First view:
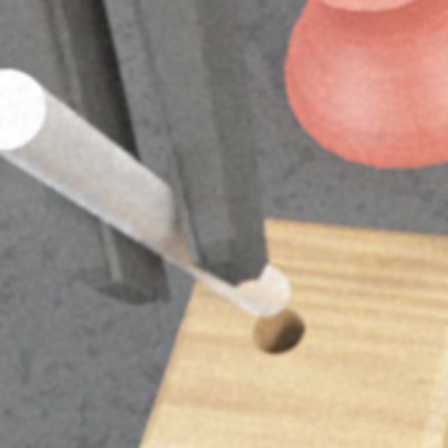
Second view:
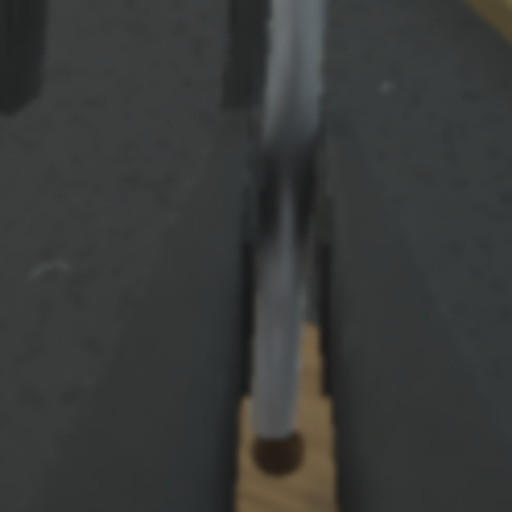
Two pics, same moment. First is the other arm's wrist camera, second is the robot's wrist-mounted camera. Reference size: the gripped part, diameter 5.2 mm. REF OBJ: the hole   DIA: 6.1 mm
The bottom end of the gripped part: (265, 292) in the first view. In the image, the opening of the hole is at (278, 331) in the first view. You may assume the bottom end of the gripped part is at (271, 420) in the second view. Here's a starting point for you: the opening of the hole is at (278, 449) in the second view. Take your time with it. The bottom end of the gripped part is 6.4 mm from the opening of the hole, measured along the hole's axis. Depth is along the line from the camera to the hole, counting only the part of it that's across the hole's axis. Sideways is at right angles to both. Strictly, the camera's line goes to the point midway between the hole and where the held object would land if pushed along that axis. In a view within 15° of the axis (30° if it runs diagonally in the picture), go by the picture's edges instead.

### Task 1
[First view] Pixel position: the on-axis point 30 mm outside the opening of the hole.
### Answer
(176, 165)
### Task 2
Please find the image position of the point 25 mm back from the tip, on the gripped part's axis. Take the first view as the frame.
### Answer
(171, 226)
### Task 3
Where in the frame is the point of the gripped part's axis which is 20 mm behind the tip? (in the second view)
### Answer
(283, 240)
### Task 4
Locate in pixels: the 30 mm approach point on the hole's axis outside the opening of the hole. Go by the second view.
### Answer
(277, 249)
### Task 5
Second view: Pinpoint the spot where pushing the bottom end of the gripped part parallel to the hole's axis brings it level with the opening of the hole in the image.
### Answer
(272, 459)
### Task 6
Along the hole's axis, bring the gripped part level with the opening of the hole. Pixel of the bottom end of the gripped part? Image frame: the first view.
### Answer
(283, 322)
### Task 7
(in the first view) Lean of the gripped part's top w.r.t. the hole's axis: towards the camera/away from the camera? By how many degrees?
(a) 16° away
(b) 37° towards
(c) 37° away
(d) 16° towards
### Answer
d
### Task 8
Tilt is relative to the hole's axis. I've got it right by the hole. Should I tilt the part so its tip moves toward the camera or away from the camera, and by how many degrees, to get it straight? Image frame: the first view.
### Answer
Tip toward the camera, 16°
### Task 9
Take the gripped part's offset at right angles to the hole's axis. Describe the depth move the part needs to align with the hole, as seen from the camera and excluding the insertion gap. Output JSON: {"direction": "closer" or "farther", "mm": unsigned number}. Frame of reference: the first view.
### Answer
{"direction": "closer", "mm": 1}
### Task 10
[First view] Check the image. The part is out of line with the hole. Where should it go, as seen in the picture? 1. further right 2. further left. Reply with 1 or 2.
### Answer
2
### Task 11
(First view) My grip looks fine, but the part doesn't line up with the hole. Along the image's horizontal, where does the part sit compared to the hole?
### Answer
To the right of it.
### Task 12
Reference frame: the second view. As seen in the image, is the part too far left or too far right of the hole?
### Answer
Too far left
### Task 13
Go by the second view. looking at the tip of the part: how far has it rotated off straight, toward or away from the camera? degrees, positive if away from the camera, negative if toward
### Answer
-18°
